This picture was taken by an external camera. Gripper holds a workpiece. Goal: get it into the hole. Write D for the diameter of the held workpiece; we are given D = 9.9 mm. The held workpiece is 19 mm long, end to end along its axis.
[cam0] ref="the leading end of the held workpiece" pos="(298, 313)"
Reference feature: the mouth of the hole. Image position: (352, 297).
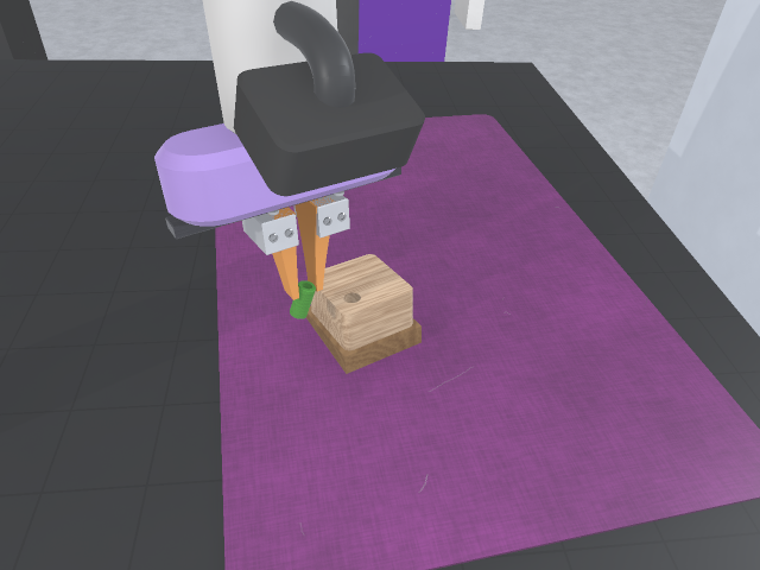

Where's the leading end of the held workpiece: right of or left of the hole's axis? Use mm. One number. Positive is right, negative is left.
-30.8

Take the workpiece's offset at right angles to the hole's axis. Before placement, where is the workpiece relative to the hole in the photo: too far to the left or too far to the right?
It's too far to the left.

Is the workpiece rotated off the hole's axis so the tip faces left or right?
left

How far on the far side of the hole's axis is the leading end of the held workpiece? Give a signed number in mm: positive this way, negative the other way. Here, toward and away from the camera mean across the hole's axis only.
-12.5

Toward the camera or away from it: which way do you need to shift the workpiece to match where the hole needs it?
Away

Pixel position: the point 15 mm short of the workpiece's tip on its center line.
(305, 291)

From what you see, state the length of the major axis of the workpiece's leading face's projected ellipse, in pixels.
18 px

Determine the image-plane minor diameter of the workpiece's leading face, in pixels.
10 px

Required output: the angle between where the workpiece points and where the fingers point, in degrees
20 deg

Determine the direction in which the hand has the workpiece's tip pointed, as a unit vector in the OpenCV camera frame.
[-0.32, 0.80, 0.51]

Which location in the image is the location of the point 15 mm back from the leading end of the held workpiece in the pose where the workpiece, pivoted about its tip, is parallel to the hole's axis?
(295, 291)

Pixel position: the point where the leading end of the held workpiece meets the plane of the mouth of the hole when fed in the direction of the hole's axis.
(298, 316)
